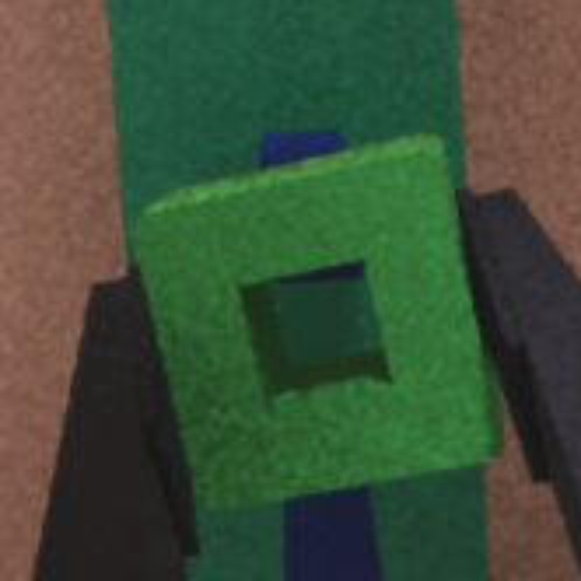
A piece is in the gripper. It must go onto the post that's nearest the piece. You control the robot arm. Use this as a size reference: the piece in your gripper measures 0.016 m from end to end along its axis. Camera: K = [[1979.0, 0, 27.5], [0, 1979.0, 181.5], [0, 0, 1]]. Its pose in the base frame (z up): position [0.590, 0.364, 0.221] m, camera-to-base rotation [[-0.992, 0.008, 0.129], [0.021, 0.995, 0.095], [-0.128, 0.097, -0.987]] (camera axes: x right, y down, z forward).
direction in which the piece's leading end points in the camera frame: [0.22, -0.10, 0.97]
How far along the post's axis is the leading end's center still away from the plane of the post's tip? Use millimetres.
Unclear when looking along the axis: about 0 to 14 mm. A look from the side would settle it.
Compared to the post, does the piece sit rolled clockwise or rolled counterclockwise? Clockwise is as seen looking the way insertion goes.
counterclockwise
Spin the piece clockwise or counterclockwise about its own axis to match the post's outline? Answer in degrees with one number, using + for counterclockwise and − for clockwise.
-10
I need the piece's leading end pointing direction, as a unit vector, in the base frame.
[-0.10, -0.01, -1.00]
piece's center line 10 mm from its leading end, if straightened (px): (335, 320)
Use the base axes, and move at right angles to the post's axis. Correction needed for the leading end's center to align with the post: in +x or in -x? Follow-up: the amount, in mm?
2 mm +x
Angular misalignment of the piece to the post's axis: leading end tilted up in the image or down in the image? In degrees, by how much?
1° up
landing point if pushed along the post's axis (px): (329, 283)
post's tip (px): (309, 231)
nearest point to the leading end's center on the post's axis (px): (311, 243)
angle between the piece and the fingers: 30°
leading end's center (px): (331, 298)
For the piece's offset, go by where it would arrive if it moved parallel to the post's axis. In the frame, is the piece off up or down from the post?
down
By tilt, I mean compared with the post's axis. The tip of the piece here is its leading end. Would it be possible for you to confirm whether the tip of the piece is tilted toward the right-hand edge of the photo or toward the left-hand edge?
It is tilted toward the right-hand edge.
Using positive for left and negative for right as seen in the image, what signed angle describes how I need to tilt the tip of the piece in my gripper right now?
6°
